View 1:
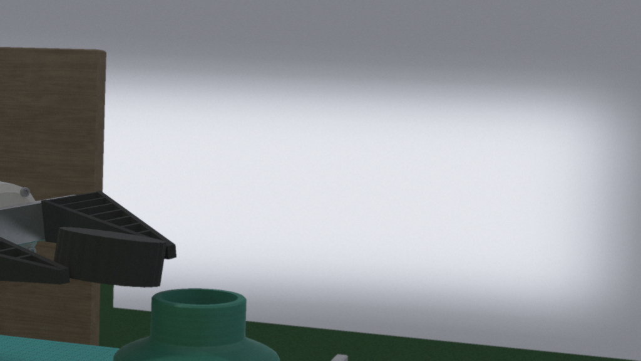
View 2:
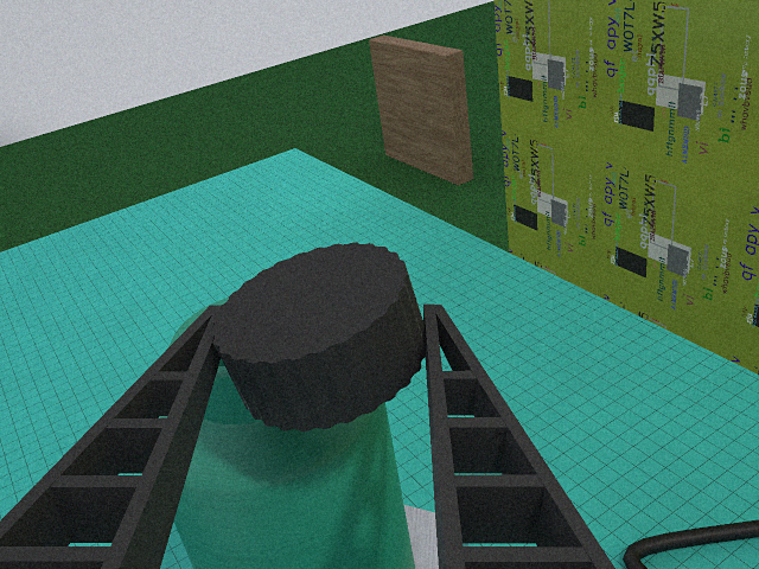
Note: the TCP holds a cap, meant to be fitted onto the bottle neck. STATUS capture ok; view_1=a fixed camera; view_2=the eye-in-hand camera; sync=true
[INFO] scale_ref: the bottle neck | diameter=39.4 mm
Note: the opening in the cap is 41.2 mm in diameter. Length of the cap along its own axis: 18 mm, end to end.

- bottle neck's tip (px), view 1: [199, 296]
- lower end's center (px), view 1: [106, 278]
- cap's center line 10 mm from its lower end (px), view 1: [110, 254]
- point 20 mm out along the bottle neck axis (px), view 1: [200, 249]
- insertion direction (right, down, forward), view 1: [-0.04, 1.00, 0.07]
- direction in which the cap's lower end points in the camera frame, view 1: [-0.15, 0.99, -0.02]
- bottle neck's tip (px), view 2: [241, 328]
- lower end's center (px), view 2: [334, 361]
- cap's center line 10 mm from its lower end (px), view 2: [320, 327]
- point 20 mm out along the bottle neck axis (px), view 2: [222, 265]
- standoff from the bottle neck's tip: 5.7 mm
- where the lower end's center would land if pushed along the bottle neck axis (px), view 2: [338, 381]
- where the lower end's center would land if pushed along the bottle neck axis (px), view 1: [106, 292]

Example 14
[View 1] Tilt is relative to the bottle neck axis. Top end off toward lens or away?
away

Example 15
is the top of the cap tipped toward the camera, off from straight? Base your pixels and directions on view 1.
no

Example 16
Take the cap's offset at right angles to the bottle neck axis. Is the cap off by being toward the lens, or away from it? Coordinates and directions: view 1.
Away from the lens, 8.1 mm.

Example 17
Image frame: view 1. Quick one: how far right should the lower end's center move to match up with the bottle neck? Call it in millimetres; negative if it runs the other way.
38.3
